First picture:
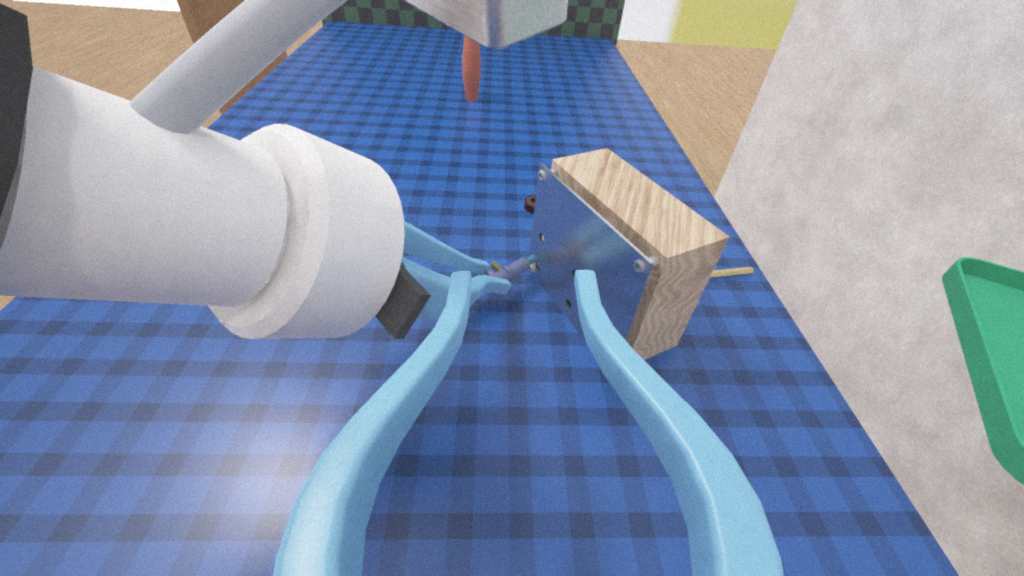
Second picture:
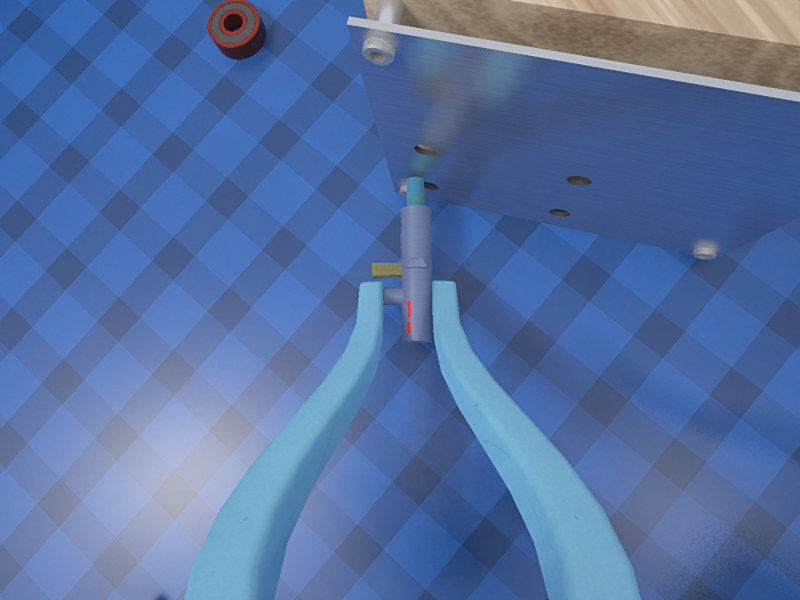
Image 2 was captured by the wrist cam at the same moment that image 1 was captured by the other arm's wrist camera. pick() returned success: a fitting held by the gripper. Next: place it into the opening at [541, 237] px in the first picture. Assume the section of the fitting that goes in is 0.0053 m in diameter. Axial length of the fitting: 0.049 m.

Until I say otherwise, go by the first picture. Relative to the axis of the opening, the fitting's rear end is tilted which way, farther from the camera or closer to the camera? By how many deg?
10.1 degrees closer

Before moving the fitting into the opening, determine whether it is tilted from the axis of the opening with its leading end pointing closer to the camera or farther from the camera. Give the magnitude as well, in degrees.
10.1 degrees farther

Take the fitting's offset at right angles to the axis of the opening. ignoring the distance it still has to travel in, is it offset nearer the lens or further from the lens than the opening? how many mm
further from the lens, 17.1 mm

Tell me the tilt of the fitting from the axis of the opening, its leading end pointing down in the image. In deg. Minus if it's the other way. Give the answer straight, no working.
-10.7

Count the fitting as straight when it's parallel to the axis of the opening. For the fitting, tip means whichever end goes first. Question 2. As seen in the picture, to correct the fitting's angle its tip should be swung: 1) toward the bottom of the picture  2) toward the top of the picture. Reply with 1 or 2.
1
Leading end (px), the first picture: [534, 258]
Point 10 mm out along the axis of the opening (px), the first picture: [528, 240]
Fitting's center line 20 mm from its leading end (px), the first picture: [513, 270]
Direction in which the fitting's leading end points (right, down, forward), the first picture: [0.73, -0.44, 0.52]
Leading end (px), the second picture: [415, 179]
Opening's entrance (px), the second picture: [425, 150]
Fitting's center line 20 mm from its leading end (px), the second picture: [416, 244]
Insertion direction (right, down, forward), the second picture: [0.24, -0.96, 0.13]
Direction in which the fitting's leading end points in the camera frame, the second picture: [-0.01, -0.99, 0.15]
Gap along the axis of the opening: 0.8 mm
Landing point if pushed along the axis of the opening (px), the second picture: [415, 177]
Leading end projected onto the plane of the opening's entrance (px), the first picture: [535, 257]

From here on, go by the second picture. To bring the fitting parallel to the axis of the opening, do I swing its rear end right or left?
Left

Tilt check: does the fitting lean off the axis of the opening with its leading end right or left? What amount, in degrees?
14.6 degrees left

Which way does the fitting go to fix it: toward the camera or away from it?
Toward the camera, 21.1 mm.

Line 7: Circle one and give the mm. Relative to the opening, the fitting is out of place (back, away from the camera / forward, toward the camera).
Back, away from the camera, 21.1 mm
